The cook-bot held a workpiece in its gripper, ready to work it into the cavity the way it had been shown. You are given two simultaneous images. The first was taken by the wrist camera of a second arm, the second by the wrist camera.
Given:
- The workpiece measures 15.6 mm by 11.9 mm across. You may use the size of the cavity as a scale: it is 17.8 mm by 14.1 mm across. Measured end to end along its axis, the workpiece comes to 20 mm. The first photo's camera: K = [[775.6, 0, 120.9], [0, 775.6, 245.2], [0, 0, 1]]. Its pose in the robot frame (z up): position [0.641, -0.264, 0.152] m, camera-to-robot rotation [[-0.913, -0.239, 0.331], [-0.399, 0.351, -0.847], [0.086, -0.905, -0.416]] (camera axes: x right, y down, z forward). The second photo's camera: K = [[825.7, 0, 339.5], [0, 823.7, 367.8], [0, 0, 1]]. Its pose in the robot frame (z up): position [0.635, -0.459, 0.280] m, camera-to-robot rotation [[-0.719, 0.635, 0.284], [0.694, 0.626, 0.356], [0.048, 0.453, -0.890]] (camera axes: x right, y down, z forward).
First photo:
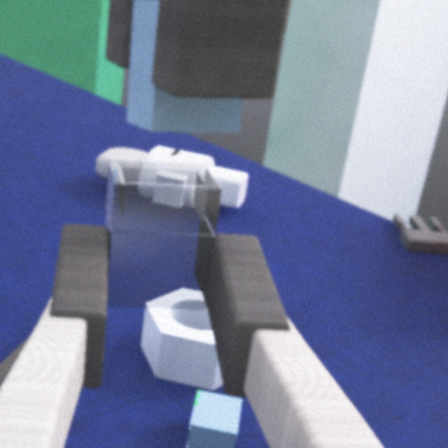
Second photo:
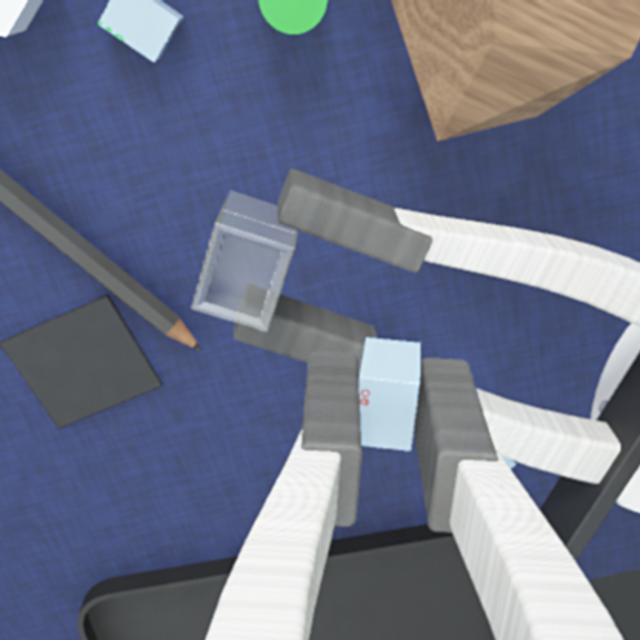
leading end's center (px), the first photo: (181, 127)
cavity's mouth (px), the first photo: (163, 172)
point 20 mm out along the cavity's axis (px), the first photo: (171, 82)
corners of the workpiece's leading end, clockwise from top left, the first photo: (126, 122), (208, 123), (239, 133), (151, 132)
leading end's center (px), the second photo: (390, 372)
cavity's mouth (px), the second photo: (241, 279)
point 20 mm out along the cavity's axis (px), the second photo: (231, 312)
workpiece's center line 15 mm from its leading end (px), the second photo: (386, 403)
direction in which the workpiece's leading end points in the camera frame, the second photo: [0.10, -0.42, 0.90]
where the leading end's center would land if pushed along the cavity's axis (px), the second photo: (386, 337)
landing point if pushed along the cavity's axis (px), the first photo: (171, 231)
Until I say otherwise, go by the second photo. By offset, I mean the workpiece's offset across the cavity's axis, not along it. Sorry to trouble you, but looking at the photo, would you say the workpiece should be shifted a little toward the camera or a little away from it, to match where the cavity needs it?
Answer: toward
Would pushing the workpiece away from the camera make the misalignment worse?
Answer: Yes
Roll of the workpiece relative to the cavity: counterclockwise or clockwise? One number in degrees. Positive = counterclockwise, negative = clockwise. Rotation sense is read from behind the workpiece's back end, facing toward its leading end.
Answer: 14.7
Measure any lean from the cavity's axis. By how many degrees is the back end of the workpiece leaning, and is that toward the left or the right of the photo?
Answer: 5.3°, toward the left.
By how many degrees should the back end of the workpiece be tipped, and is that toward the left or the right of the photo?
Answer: 5.3°, toward the right.
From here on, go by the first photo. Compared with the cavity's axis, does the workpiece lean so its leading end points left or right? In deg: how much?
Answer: right, 1.0°
